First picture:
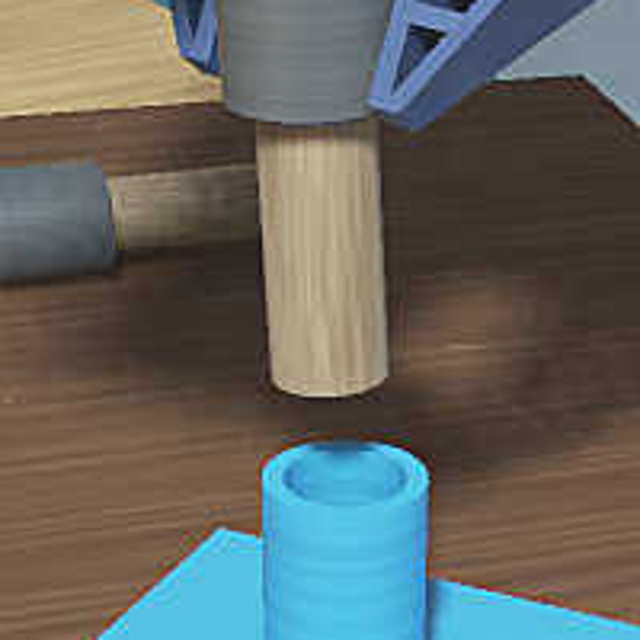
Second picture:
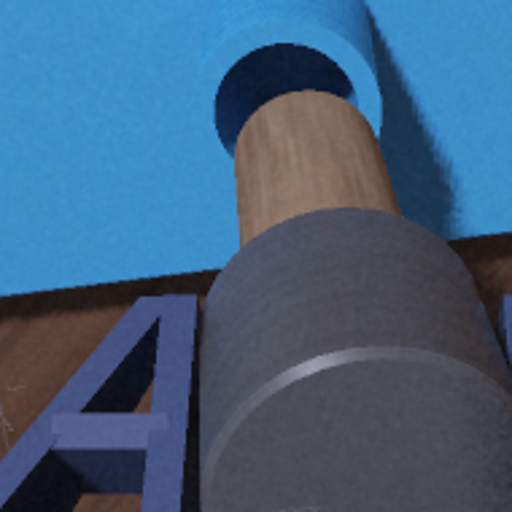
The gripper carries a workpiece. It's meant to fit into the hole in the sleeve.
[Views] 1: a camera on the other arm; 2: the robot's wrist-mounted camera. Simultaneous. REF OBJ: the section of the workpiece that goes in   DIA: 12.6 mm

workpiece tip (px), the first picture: (330, 373)
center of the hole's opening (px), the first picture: (345, 477)
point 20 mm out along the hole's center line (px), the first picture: (347, 308)
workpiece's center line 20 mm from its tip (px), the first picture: (320, 196)
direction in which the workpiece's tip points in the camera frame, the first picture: [0.01, 0.92, 0.40]
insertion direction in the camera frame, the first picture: [-0.05, 0.90, 0.42]
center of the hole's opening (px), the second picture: (286, 114)
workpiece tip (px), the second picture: (307, 161)
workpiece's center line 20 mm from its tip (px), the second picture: (327, 264)
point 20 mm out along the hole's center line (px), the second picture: (284, 201)
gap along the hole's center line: 12 mm
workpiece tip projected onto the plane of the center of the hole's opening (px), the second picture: (306, 111)
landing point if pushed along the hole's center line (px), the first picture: (329, 473)
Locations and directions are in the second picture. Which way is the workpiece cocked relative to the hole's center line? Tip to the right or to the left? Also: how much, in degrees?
4 degrees left
